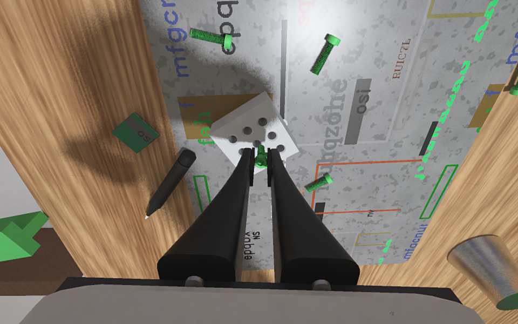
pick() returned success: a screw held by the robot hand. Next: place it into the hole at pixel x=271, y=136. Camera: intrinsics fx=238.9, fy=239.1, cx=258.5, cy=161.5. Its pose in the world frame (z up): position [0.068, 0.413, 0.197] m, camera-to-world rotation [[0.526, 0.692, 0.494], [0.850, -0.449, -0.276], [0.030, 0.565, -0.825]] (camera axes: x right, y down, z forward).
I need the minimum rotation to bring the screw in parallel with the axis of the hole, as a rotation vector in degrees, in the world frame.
[2, 9, 0]
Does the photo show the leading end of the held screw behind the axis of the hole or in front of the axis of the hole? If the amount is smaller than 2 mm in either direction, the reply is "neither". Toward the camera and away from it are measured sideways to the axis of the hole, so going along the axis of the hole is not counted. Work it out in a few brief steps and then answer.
Leading end at (261,147), hole at (271,136)
Gap along the axis ≈ 8.5 mm
Pushed straight in, it lands at (260,142)
Its miss has a component of 5.0 px away from the viewer
Scale that way ≈ 1.04 px/mm
Offset = 5.0 / 1.04 = 4.8 mm
Answer: Behind
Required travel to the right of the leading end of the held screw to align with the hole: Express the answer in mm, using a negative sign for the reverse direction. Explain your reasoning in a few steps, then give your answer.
Leading end at (261,147), hole at (271,136)
Gap along the axis ≈ 8.5 mm
Pushed straight in, it lands at (260,142)
Its miss has a component of 11.8 px to the left
Scale that way ≈ 1.19 px/mm
Offset = 11.8 / 1.19 = 9.9 mm
Answer: 9.9
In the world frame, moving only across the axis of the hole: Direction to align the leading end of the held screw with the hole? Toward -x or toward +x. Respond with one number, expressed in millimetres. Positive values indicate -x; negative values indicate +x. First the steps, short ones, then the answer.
Move to the right ≈ 9.9 mm, along [0.42, 0.91, 0.00]
Move away from the viewer ≈ -4.8 mm, along [0.91, -0.42, 0.00]
x: 9.9 × 0.42 + -4.8 × 0.91 = -0.2 mm
Answer: 0.2
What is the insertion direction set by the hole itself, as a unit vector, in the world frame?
[0.00, 0.00, -1.00]
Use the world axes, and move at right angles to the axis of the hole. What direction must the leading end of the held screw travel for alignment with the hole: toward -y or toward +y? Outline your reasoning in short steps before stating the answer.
Move to the right ≈ 9.9 mm, along [0.42, 0.91, 0.00]
Move away from the viewer ≈ -4.8 mm, along [0.91, -0.42, 0.00]
y: 9.9 × 0.91 + -4.8 × -0.42 = 11.0 mm
Answer: +y
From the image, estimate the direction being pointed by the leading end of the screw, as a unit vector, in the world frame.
[0.16, -0.04, -0.99]
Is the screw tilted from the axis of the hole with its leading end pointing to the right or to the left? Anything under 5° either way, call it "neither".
neither
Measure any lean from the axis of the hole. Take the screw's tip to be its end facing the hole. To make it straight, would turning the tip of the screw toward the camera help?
Yes
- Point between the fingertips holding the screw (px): (261,155)
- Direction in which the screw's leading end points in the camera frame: [0.02, -0.43, 0.90]
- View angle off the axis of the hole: 29°
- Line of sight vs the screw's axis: 22°
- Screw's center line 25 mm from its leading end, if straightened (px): (262,165)
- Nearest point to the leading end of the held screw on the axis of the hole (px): (272,141)
